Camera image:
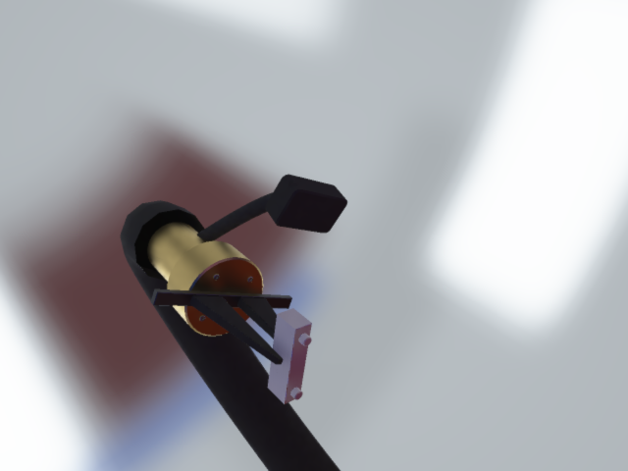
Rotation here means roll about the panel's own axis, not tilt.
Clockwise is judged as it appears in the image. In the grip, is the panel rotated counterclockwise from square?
Yes
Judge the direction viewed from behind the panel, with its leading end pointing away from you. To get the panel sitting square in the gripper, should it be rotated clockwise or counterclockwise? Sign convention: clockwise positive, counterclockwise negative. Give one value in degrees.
-17.0
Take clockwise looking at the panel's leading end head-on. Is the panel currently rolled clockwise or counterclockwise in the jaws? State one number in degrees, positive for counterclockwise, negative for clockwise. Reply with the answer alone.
17.0
